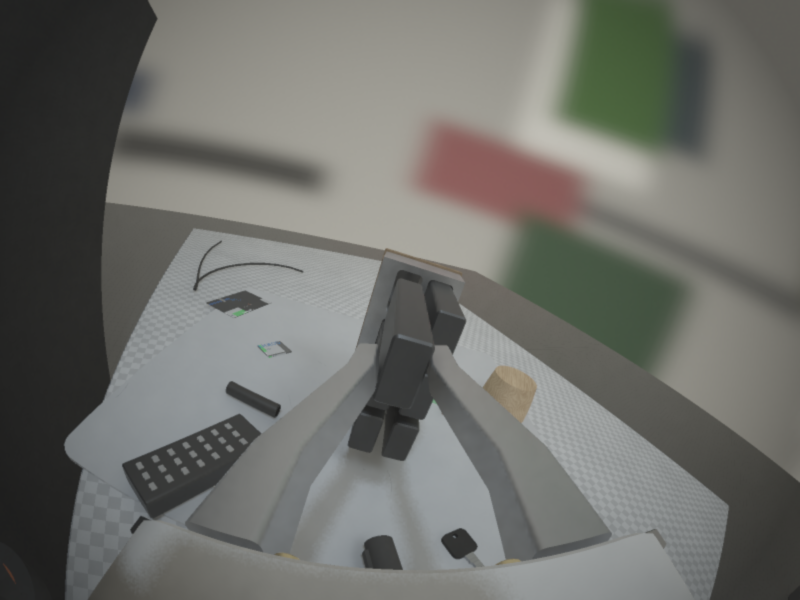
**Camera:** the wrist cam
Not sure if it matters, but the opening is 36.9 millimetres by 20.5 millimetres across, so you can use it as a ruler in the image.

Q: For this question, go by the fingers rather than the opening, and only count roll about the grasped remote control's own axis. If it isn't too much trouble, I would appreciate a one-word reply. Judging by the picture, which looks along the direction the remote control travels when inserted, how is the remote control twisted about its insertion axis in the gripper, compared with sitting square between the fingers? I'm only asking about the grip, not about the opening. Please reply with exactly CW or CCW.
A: CW
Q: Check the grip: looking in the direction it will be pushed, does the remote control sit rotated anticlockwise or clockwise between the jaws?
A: It sits rotated clockwise between the jaws.
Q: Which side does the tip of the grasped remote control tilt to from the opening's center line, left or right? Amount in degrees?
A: 1.2° left
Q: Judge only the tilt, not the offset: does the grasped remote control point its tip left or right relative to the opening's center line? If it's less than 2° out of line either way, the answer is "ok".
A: ok
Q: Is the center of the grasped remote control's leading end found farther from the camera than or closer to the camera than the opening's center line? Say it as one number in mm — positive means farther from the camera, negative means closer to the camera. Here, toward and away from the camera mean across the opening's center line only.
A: -0.2
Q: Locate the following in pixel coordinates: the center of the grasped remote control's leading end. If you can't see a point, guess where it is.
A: [403, 303]
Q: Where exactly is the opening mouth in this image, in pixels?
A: [404, 294]
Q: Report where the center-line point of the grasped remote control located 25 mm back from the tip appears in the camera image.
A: [403, 315]
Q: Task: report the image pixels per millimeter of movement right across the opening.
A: 1.3
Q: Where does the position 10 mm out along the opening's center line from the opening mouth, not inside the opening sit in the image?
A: [403, 298]
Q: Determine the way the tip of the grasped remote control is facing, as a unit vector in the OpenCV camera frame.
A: [0.01, -0.29, 0.96]
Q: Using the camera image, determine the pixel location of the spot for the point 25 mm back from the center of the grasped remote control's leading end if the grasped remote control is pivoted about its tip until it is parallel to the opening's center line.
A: [402, 315]
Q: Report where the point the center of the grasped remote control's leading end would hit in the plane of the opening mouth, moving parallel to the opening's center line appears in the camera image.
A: [404, 294]
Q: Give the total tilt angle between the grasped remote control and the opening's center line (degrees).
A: 1.3
